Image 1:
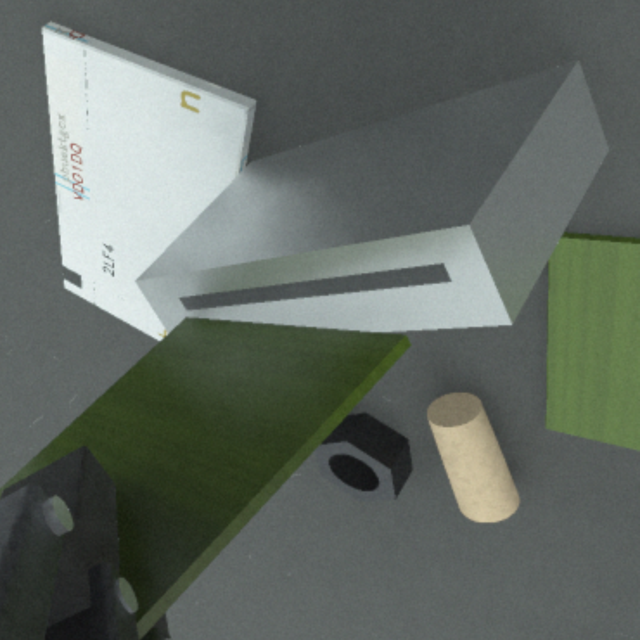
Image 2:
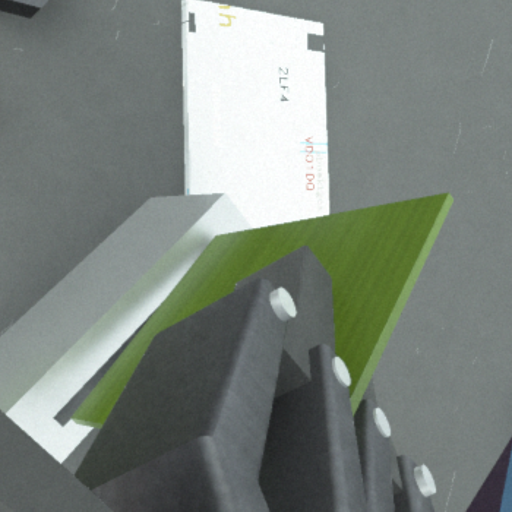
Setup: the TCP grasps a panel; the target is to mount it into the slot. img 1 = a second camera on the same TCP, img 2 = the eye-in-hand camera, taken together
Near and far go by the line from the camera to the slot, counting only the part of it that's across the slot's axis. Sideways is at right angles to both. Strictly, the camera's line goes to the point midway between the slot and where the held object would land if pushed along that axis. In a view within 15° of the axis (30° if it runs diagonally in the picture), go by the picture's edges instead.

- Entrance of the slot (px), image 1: (292, 291)
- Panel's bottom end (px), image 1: (278, 327)
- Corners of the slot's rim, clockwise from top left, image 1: (178, 297), (443, 263), (452, 281), (186, 310)
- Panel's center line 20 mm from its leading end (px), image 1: (209, 396)
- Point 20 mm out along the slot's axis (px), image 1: (238, 358)
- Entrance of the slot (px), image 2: (148, 325)
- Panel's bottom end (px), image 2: (153, 318)
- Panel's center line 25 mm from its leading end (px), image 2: (213, 316)
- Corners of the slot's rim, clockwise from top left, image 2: (220, 240), (227, 250), (63, 427), (52, 417)
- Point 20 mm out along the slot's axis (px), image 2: (182, 336)
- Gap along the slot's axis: 7.1 mm
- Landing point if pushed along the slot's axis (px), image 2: (142, 315)
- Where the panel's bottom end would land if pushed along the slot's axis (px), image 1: (296, 304)
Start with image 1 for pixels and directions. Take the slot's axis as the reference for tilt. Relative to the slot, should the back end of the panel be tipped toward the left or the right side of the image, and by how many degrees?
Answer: Toward the right side, 6 degrees
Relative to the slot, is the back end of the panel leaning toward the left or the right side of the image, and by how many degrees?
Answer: Toward the left side, 6 degrees
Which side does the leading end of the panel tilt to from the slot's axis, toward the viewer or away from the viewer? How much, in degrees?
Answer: 9° toward
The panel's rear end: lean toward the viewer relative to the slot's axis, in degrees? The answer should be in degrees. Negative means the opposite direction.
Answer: -9
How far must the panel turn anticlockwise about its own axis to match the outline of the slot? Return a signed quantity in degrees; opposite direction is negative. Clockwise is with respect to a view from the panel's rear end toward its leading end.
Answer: -1
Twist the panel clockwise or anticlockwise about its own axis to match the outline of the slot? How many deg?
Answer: 1° clockwise
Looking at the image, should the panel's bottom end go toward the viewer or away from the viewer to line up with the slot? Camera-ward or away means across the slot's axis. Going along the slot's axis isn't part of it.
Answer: Toward
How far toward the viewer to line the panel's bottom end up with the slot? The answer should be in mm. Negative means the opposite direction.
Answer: 2.5
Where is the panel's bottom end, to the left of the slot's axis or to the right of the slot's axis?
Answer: Right
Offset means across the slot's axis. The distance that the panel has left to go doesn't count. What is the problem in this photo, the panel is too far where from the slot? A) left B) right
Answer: B
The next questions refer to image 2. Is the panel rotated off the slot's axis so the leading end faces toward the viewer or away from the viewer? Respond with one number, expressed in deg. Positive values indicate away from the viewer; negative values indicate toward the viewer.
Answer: -5
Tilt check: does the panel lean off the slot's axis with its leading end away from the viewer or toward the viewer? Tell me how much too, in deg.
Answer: 5° toward
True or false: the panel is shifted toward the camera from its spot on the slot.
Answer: True
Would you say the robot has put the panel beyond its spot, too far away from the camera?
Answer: No
